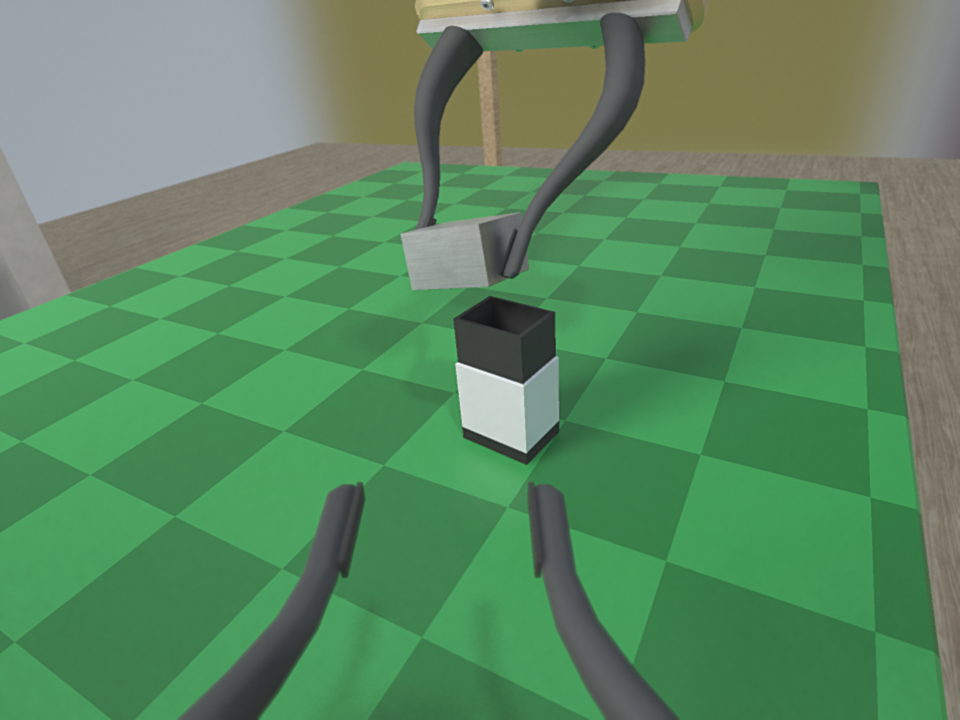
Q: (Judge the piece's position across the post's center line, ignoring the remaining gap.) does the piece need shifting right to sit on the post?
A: yes
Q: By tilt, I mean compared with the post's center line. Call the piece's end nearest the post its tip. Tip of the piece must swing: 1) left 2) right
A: 1
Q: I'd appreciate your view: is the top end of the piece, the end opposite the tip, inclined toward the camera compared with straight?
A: No
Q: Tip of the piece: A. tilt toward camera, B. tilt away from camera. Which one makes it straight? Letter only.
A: B
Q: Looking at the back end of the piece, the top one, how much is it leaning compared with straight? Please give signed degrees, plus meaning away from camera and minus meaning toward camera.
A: +14°
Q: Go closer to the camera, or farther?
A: Farther.
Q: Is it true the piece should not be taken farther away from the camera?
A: No
